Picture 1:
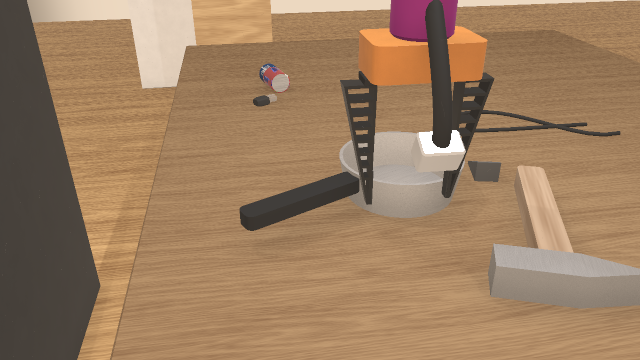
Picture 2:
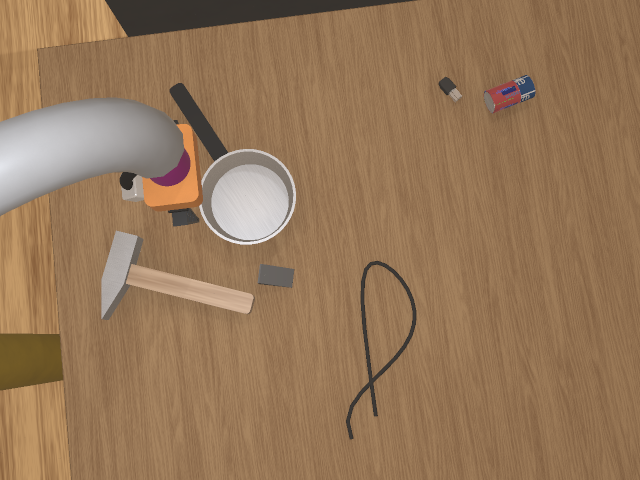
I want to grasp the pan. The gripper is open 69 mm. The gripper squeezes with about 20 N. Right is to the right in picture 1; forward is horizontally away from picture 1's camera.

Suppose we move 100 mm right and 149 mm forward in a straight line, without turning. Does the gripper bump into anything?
Yes
